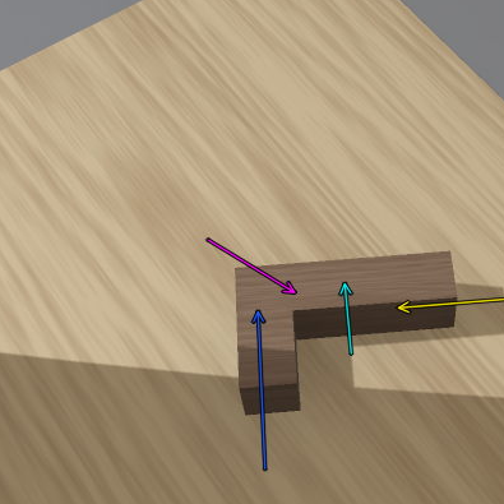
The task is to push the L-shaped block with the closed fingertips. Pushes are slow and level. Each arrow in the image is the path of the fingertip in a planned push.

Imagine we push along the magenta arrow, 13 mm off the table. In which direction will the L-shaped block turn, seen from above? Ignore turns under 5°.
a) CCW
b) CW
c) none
a
